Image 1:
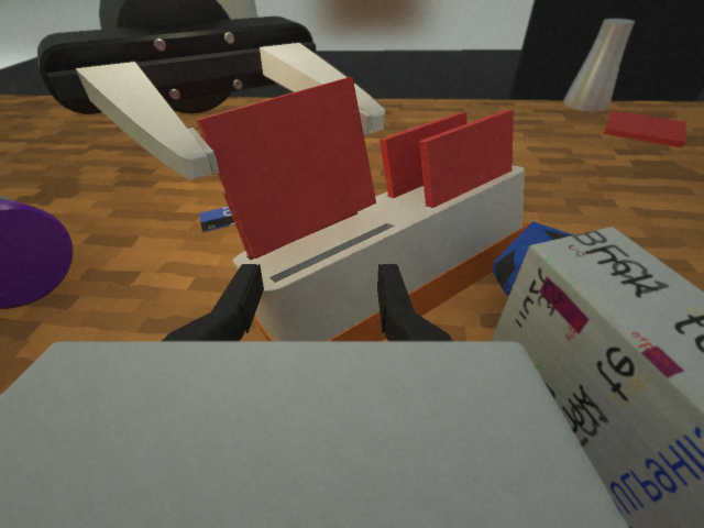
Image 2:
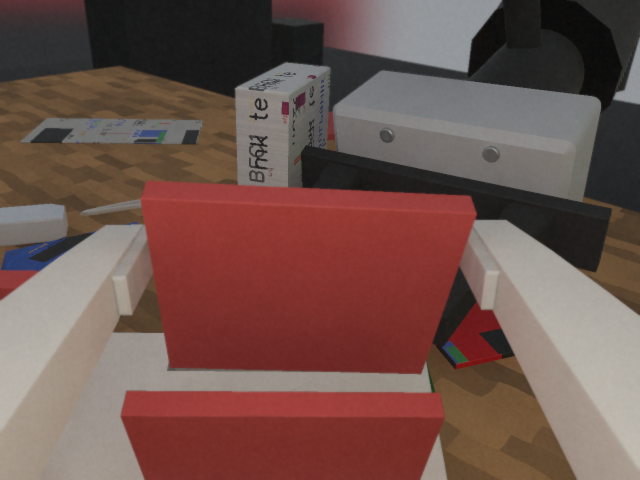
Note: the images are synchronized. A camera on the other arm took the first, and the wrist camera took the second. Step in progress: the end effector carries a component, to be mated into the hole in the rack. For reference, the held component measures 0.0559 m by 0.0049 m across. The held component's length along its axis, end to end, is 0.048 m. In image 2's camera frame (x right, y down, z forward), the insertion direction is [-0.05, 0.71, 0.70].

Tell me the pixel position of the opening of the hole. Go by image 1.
(336, 250)
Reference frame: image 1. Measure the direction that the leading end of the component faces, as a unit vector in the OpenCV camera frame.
[0.21, 0.84, 0.51]
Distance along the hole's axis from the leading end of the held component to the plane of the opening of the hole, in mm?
9.2 mm
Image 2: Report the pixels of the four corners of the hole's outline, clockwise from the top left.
(170, 350), (400, 352), (403, 372), (166, 370)
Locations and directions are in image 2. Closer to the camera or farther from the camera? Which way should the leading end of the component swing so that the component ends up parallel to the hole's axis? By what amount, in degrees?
Farther, 1°
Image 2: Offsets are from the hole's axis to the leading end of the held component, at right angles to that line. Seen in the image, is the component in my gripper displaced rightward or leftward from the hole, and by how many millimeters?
Rightward, 2.5 mm
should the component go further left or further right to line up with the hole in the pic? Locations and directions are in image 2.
further left
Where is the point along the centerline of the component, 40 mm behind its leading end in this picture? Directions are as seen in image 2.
(308, 232)
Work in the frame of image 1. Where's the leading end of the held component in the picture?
(317, 227)
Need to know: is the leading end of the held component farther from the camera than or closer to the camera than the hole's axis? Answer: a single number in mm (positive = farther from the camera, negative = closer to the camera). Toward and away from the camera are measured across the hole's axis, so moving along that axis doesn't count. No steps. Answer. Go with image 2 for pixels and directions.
-6.4
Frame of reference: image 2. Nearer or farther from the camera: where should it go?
farther
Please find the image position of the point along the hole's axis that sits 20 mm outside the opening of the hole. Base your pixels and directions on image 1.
(324, 202)
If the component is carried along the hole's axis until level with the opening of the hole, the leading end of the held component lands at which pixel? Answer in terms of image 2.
(296, 384)
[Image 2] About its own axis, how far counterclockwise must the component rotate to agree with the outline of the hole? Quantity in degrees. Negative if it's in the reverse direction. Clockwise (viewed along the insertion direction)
0
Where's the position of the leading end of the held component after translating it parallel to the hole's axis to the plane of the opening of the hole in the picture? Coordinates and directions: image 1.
(323, 248)
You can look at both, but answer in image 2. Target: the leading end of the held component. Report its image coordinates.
(297, 362)
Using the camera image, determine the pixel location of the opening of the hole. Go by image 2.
(286, 361)
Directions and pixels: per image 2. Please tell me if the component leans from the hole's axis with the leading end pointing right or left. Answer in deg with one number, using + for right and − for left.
-2
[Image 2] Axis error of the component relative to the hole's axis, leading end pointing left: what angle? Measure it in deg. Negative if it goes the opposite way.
2
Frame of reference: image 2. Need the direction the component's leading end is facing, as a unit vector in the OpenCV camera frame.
[-0.08, 0.72, 0.69]
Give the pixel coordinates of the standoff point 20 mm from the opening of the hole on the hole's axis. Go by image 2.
(287, 309)
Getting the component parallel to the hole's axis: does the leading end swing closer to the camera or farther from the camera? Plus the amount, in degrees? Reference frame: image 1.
Closer, 1°
